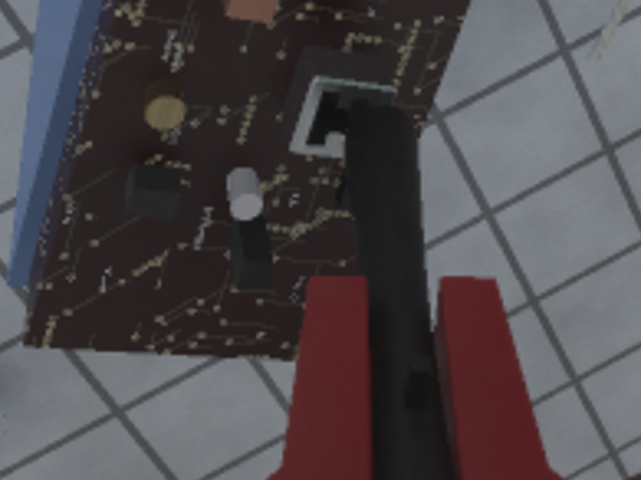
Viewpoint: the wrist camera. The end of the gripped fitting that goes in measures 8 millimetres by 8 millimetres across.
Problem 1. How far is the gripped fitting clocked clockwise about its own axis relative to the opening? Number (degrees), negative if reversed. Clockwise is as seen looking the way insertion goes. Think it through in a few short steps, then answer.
Across its tip, its midline runs from [358, 113] to [397, 115]
Matched to the opening, that would run from [358, 109] to [396, 119]
So it's rolled about 12° counterclockwise
=> -12
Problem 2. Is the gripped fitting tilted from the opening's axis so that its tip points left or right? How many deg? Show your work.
Tip at [377, 114]
30 mm back along its center line: [395, 302]
If it were straight, that would be at [448, 299]
The difference has a component of 50.5 px left
At about 9.81 px/mm, that's 50.5 / 9.81 = 5.1 mm
Its tail end leans asin(5.1 / 30) = 10° that way, so its tip points right
=> 10° right
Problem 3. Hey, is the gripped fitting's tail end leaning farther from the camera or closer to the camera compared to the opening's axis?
closer
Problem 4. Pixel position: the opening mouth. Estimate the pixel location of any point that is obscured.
[343, 121]
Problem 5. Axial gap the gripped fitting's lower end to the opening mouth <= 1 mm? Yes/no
yes
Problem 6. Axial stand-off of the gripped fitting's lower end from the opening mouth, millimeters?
0.6 mm
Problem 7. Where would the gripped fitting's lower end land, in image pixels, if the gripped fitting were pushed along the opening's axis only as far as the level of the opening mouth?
[376, 111]
